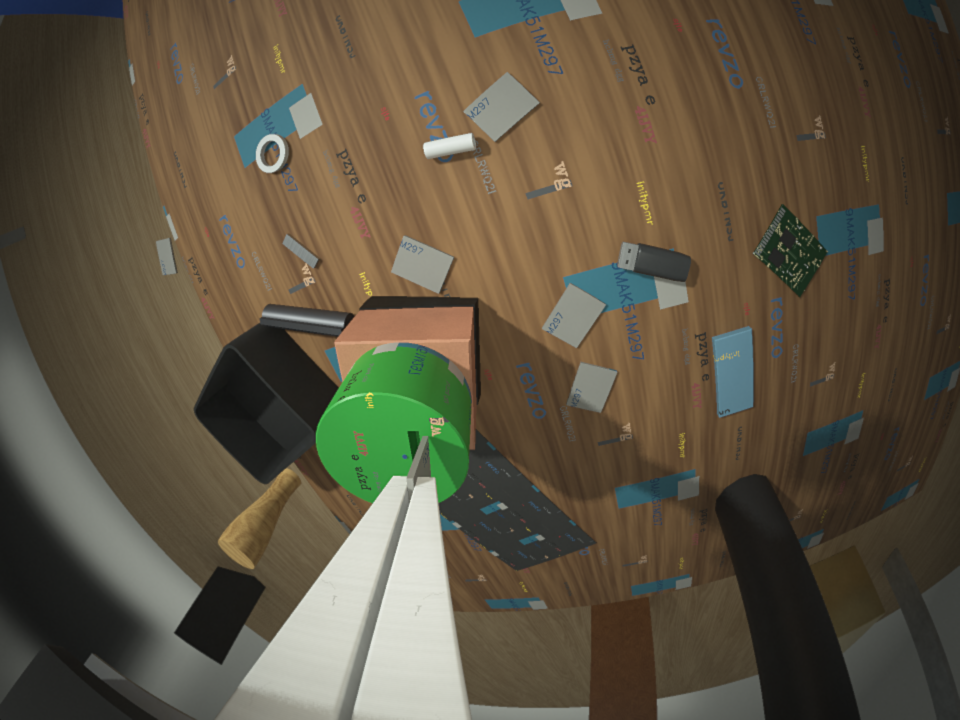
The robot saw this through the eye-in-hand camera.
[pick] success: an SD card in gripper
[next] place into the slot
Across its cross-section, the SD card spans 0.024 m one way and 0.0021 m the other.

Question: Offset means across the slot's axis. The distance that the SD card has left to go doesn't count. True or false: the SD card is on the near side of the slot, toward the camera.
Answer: True
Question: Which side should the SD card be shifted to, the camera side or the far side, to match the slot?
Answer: The far side, 1.4 mm.
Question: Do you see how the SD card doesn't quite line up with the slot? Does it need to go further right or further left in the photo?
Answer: It needs to go further left.
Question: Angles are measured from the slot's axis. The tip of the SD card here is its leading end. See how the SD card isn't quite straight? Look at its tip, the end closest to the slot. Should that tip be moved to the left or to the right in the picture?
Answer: Left
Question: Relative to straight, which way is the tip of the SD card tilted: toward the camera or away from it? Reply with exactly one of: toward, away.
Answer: away
